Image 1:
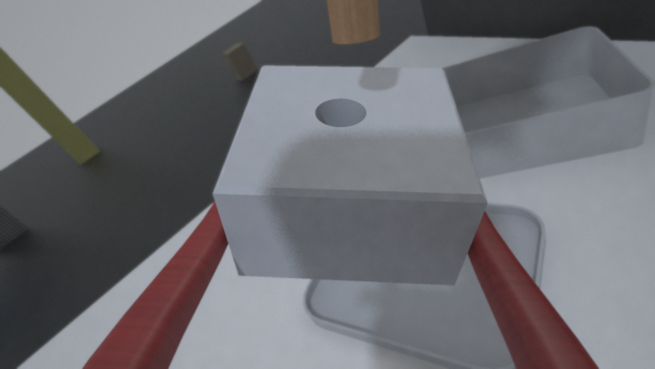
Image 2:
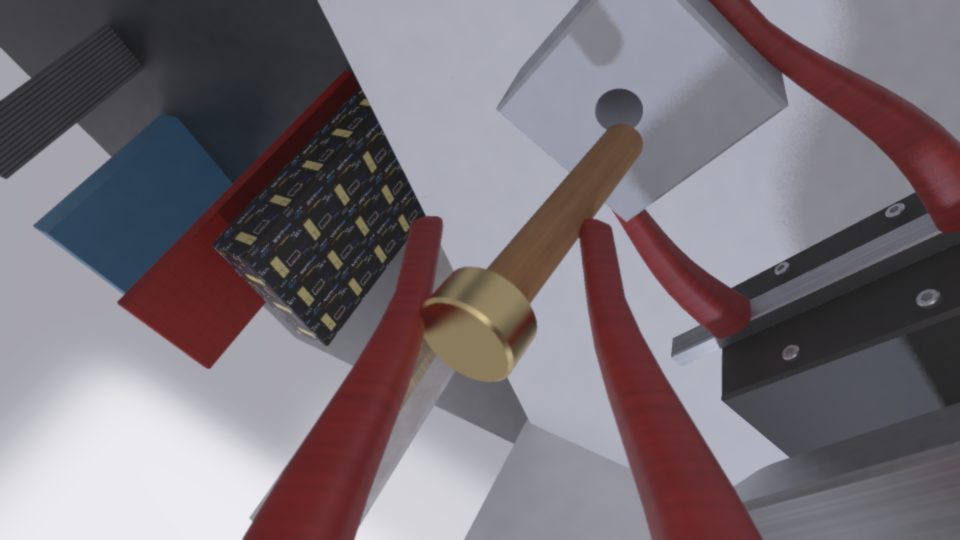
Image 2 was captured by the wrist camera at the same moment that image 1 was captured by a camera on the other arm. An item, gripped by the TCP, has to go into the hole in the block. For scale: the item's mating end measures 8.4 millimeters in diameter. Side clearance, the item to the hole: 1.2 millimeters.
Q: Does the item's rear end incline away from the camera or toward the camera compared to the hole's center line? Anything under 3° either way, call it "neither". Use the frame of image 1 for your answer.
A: away

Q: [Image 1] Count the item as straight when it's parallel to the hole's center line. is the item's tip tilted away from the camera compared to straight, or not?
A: no

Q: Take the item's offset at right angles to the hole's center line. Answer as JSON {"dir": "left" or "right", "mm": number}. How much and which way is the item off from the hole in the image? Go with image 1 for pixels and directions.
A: {"dir": "right", "mm": 2.6}

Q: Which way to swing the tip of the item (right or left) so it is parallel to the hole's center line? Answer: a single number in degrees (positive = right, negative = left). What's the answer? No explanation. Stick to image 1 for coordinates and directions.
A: -8.3

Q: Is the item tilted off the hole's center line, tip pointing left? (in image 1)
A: no

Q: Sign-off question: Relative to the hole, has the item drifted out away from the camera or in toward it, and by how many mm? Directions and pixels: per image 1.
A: In toward the camera, 1.3 mm

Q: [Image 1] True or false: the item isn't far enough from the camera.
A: True
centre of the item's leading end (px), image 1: (356, 37)
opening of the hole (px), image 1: (340, 112)
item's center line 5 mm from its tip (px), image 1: (352, 7)
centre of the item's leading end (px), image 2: (622, 143)
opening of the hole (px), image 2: (618, 111)
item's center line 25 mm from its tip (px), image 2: (572, 206)
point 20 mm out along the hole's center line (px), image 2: (606, 155)
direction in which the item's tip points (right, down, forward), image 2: [0.52, -0.59, 0.62]
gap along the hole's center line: 16.5 mm
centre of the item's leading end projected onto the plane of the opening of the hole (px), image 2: (631, 107)
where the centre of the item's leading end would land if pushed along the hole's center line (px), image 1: (353, 115)

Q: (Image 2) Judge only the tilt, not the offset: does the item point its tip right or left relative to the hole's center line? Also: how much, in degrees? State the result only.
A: 13.9° right
